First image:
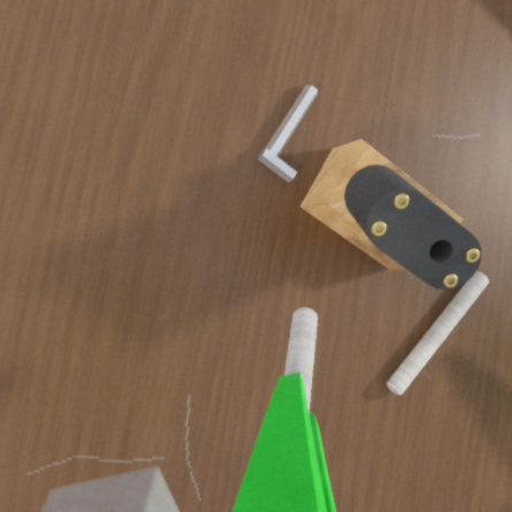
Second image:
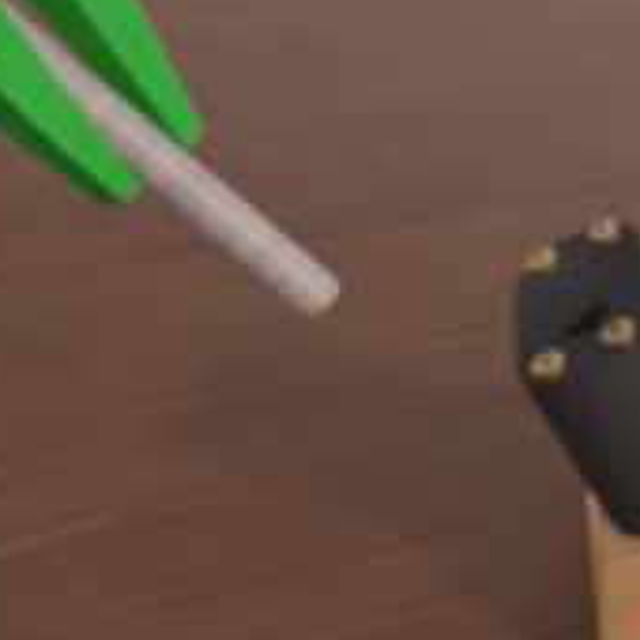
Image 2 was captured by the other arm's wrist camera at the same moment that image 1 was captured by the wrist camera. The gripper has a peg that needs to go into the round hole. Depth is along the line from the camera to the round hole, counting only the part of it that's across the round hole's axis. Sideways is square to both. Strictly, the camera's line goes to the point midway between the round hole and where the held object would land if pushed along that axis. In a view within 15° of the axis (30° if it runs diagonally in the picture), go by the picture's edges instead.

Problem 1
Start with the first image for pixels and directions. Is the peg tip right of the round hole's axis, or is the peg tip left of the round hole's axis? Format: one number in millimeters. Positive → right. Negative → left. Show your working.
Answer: Tip at [305, 316], round hole at [441, 251]
Gap along the axis ≈ 7.6 mm
Pushed straight in, it lands at [300, 303]
Its miss has a component of 146.1 px left
Scale that way ≈ 3.42 px/mm
Offset = 146.1 / 3.42 = 42.7 mm
Answer: -42.7
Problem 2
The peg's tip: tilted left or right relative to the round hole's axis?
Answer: Right
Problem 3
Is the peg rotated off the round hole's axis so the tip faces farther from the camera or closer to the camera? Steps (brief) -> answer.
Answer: Tip at [305, 316]
10 mm back along its center line: [302, 340]
If it were straight, that would be at [311, 334]
The difference has a component of 1.1 px farther from the camera
At about 3.26 px/mm, that's 1.1 / 3.26 = 0.3 mm
Its back end leans asin(0.3 / 10) = 2° that way, so its tip points closer to the camera
Answer: Closer
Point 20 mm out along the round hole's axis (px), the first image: [470, 280]
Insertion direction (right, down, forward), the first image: [-0.16, -0.36, 0.92]
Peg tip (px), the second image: [325, 303]
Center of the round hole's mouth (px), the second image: [584, 319]
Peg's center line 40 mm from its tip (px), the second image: [95, 110]
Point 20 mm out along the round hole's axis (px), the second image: [511, 197]
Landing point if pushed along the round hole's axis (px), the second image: [353, 343]
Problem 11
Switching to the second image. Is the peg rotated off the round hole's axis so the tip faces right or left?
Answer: Right
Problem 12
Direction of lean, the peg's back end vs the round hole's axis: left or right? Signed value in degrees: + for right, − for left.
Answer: -16
